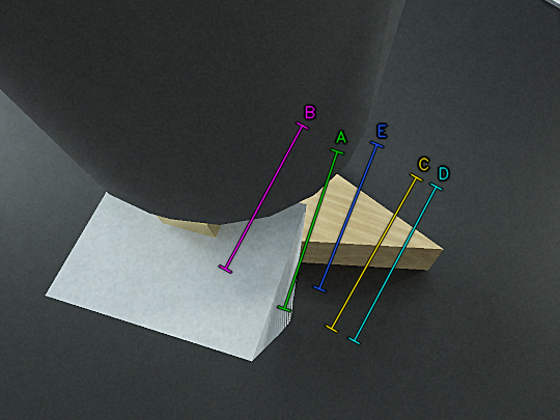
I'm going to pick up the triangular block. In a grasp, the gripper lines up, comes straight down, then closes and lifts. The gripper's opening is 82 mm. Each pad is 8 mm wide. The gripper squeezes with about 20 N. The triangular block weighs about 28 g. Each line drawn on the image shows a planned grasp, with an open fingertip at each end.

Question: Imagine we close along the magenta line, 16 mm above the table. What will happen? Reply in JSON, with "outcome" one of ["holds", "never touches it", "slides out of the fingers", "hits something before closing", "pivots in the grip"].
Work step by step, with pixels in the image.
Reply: Open fingertips: [225, 269] and [302, 125]
Way in: clear.
Between the pads: nothing. They close 7 mm to the side of it.
Answer: {"outcome": "never touches it"}
